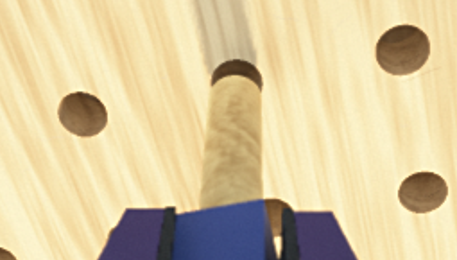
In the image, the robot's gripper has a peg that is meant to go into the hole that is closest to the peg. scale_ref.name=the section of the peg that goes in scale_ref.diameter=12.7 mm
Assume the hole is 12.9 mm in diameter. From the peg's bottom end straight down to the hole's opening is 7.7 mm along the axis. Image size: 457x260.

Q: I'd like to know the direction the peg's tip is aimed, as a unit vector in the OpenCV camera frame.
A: [0.03, -0.60, 0.80]
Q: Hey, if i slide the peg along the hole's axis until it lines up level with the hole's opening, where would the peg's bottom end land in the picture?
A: (236, 83)
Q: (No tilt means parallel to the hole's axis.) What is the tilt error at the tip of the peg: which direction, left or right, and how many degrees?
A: Left, 2°
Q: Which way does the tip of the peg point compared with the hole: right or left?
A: Left
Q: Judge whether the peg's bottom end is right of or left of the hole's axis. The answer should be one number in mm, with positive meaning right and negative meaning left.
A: 0
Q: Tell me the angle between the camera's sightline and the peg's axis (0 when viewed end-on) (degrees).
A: 29
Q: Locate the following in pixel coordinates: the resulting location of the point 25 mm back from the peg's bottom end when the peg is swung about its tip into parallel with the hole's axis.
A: (228, 148)
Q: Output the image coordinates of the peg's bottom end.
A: (235, 97)
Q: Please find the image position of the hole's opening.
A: (236, 83)
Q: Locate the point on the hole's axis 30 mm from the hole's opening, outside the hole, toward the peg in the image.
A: (229, 142)
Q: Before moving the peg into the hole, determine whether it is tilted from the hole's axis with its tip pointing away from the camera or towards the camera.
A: towards
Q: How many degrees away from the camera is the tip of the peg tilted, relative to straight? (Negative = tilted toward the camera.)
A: -3°
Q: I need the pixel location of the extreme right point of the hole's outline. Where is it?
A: (262, 87)
